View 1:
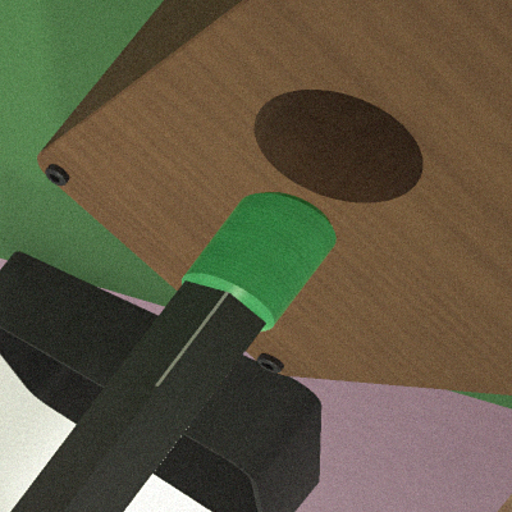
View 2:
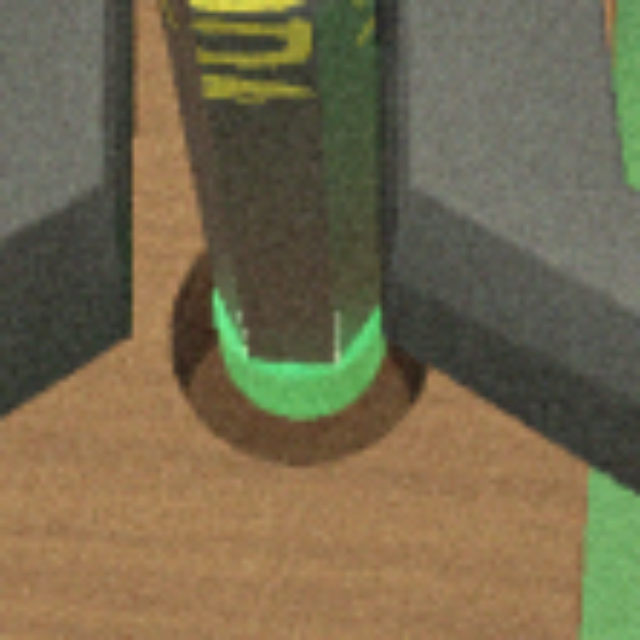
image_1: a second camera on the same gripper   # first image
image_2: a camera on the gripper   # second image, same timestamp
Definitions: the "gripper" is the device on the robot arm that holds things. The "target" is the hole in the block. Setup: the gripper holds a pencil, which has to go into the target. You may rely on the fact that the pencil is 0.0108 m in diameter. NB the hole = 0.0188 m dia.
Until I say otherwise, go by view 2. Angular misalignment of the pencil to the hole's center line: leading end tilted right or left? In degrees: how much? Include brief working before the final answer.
Leading end at [303, 342]
50 mm back along its center line: [281, 105]
If it were straight, that would be at [318, 109]
The difference has a component of 36.5 px left
At about 19.54 px/mm, that's 36.5 / 19.54 = 1.9 mm
Its rear end leans asin(1.9 / 50) = 2° that way, so its leading end points right
Answer: right, 2°
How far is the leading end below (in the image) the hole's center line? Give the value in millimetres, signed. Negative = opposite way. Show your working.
Leading end at [303, 342], hole at [302, 335]
Gap along the axis ≈ 11.3 mm
Pushed straight in, it lands at [301, 380]
Its miss has a component of 45.5 px down in the image
Scale that way ≈ 13.83 px/mm
Offset = 45.5 / 13.83 = 3.3 mm
Answer: 3.3
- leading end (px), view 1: [290, 217]
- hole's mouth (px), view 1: [331, 149]
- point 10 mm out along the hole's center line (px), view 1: [278, 214]
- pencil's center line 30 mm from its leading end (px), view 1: [131, 427]
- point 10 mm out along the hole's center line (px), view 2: [304, 299]
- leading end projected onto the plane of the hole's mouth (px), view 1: [353, 140]
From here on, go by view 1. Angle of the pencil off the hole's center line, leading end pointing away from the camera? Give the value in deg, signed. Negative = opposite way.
-1
